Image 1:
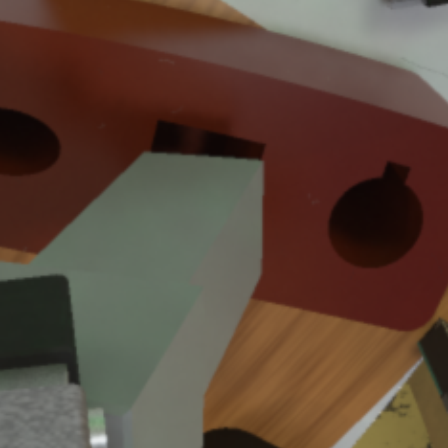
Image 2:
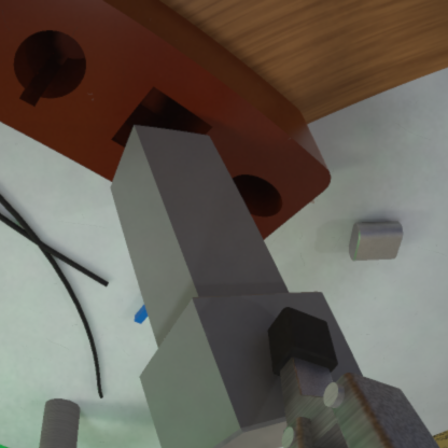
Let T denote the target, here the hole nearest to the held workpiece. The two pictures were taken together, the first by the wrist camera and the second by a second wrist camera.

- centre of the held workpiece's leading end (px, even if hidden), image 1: [204, 212]
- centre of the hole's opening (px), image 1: [198, 181]
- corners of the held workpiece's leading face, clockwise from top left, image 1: [148, 154], [260, 162], [259, 269], [153, 257]
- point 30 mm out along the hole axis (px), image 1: [206, 225]
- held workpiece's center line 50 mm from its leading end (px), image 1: [148, 292]
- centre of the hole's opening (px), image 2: [161, 132]
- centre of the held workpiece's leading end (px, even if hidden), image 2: [158, 160]
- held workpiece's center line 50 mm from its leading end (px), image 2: [193, 247]
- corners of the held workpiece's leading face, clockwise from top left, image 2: [134, 125], [206, 135], [177, 189], [112, 185]
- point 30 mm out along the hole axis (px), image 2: [158, 165]
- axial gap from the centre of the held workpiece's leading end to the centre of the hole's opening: 23.9 mm
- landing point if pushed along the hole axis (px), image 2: [160, 134]
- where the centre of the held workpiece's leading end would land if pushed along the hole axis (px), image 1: [198, 178]

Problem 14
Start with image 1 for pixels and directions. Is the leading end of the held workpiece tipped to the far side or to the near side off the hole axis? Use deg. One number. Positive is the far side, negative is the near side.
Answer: 7

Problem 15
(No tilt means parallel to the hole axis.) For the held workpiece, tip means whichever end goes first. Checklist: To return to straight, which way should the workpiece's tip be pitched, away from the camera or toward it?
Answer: The tip should be pitched 7° toward the camera.

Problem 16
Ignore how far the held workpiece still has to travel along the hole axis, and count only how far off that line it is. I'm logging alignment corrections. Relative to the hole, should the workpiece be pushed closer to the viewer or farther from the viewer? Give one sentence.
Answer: It should be pushed farther from the viewer.

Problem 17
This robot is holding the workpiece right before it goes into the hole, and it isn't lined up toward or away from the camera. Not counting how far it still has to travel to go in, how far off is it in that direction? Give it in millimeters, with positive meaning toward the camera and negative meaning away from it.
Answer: +1.1 mm

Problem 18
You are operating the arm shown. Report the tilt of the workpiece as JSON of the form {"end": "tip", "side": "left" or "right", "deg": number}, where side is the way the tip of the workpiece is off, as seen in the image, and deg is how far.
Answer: {"end": "tip", "side": "right", "deg": 19}

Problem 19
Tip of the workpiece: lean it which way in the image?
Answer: Left

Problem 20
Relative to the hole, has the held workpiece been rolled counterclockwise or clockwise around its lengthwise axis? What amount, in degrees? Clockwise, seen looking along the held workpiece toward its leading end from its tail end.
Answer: counterclockwise, 17°

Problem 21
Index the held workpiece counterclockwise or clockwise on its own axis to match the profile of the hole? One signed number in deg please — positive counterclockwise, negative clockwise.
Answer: -17
